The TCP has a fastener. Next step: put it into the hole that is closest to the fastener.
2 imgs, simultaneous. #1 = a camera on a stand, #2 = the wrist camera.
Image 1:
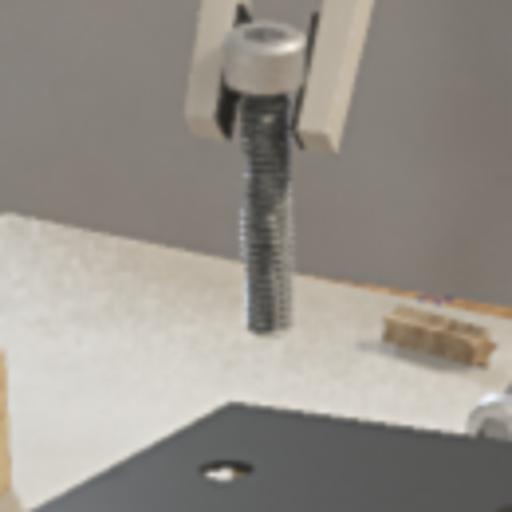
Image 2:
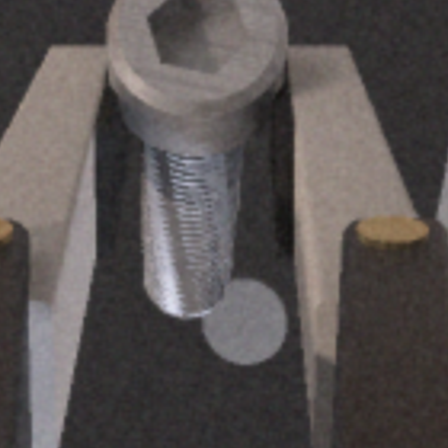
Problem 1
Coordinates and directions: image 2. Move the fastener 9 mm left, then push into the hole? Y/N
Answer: No. That move goes the wrong way. Tilt the fastener's upper end 3° right and 10° toward the bottom of the picture, pivoting on its bottom. Shift the fastener 9 mm right. Then guide it straight in.
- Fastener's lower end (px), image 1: (269, 327)
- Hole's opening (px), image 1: (226, 469)
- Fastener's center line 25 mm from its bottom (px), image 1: (267, 211)
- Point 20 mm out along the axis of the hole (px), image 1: (224, 374)
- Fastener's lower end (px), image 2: (186, 278)
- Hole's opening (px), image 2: (245, 319)
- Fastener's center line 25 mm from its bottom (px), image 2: (190, 194)
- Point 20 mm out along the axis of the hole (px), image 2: (260, 295)
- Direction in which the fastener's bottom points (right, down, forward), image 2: [-0.04, 0.53, 0.85]
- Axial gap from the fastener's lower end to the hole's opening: 30 mm
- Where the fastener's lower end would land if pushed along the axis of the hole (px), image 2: (173, 318)
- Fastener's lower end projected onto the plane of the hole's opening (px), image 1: (271, 472)
